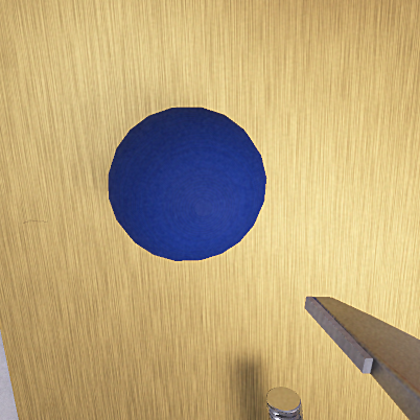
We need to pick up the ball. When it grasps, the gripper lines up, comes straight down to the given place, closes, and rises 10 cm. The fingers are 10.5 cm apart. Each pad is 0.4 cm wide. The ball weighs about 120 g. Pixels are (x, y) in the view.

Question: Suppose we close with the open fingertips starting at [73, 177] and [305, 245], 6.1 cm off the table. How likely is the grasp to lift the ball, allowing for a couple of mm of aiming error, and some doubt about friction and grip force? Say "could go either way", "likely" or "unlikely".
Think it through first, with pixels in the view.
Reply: Way in: clear.
The fingers overlap it by 1.2 cm from their tips.
They meet a corner or a slope.
That's too steep for friction to hold.
Answer: unlikely
